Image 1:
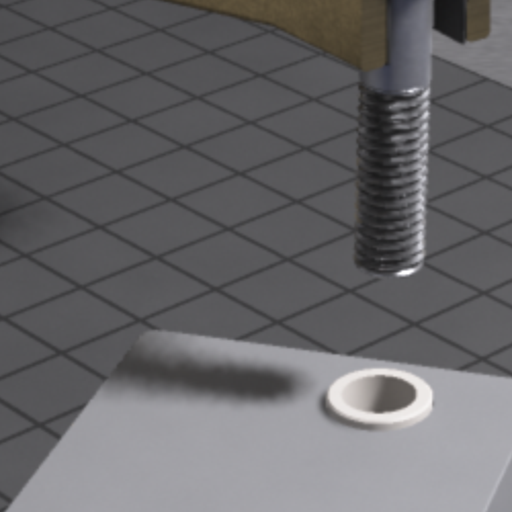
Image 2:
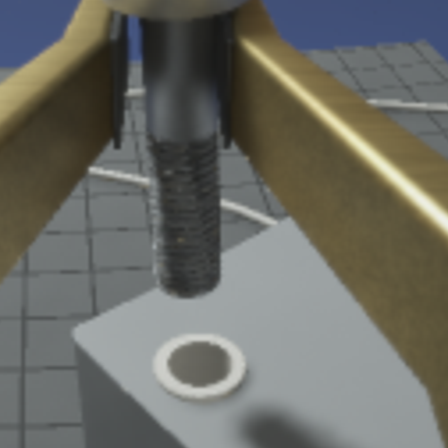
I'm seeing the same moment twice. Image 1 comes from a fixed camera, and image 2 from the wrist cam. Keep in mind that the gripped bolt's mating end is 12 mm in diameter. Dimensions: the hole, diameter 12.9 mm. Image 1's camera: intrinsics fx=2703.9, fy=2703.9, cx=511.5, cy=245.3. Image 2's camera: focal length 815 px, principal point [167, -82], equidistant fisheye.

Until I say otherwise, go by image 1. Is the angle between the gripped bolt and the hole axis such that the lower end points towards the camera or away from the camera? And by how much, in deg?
1.3° towards
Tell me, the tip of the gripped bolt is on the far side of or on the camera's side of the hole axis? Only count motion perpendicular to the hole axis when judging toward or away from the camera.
far side
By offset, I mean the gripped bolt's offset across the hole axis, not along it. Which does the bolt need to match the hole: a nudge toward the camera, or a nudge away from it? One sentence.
It needs a nudge toward the camera.
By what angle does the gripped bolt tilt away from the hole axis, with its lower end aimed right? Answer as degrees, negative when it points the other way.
-1.9
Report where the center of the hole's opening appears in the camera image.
[379, 394]
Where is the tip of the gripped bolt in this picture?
[388, 263]
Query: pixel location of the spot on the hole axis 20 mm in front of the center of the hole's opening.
[378, 290]
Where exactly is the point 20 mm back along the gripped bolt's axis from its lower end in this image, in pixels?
[392, 153]
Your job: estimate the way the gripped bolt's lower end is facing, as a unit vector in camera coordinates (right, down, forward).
[-0.05, 0.90, 0.43]
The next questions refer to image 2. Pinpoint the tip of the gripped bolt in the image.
[188, 279]
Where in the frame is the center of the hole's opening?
[200, 363]
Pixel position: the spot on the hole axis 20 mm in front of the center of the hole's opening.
[202, 291]
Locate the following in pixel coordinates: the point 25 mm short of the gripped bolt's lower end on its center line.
[183, 165]
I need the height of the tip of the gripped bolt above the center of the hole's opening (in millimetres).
23.9
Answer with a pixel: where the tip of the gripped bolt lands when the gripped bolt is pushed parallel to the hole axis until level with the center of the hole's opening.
[186, 366]
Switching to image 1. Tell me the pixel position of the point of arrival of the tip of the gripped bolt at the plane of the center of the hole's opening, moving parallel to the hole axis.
[389, 387]
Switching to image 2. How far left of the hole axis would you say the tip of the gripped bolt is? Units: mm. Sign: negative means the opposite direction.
+2.6
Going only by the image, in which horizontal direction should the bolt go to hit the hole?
Rightward
